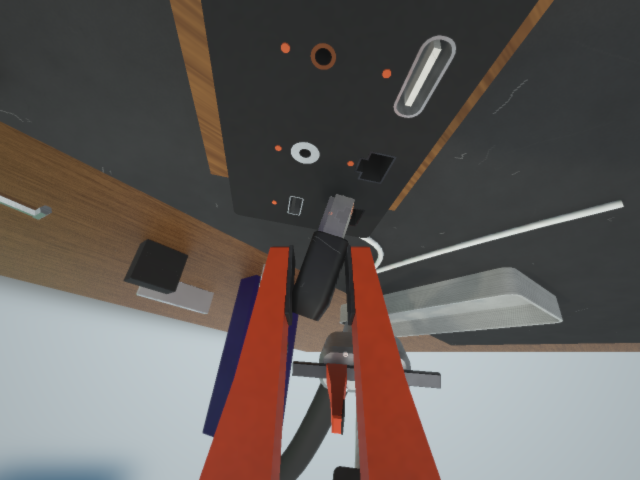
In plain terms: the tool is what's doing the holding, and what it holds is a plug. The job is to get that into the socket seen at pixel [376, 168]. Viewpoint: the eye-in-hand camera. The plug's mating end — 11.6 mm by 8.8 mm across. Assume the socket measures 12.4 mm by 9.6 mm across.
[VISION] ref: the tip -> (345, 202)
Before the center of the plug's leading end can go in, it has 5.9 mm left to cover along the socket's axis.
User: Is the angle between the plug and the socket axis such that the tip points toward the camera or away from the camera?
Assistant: Toward
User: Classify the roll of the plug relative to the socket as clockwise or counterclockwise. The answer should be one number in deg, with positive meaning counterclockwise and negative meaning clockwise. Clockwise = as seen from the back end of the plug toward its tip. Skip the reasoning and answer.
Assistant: 11
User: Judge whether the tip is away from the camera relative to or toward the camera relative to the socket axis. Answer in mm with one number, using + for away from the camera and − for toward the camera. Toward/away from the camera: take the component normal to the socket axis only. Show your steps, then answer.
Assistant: Tip at (345, 202), socket at (376, 168)
Gap along the axis ≈ 5.9 mm
Pushed straight in, it lands at (346, 189)
Its miss has a component of 21.9 px away from the camera
Scale that way ≈ 1.89 px/mm
Offset = 21.9 / 1.89 = 11.6 mm
Answer: 11.6
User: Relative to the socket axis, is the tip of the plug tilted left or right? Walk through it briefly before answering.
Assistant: Tip at (345, 202)
30 mm back along its center line: (317, 281)
If it were straight, that would be at (338, 280)
The difference has a component of 22.5 px left
At about 3.07 px/mm, that's 22.5 / 3.07 = 7.3 mm
Its back end leans asin(7.3 / 30) = 14° that way, so its tip points right
Answer: Right
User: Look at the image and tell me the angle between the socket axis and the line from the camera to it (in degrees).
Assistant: 47 deg
